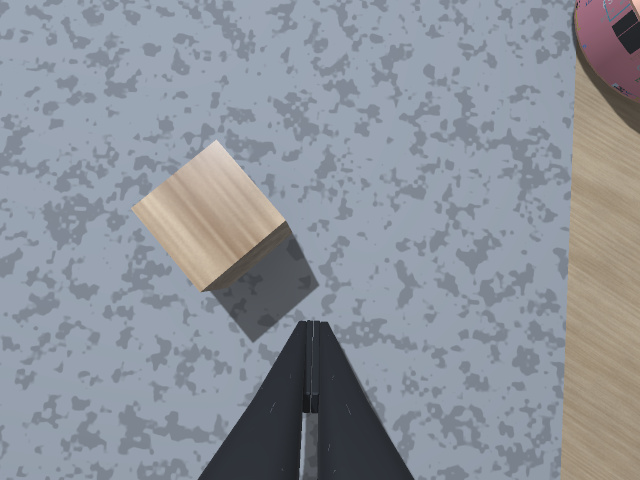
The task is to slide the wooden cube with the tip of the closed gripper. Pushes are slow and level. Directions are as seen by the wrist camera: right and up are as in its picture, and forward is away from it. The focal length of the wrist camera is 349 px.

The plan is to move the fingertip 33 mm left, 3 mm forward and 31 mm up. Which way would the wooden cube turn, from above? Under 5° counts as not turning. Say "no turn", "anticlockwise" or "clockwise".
clockwise

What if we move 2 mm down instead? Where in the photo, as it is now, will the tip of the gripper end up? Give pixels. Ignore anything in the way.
(313, 334)

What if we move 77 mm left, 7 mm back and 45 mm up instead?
(108, 215)

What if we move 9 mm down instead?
(313, 350)
